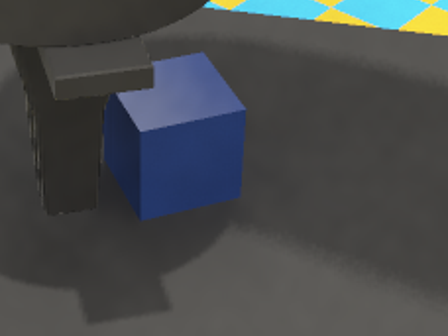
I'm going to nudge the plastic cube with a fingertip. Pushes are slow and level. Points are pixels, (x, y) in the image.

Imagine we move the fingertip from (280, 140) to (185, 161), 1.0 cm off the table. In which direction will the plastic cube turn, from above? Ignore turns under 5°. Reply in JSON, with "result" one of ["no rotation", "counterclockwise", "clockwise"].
{"result": "clockwise"}
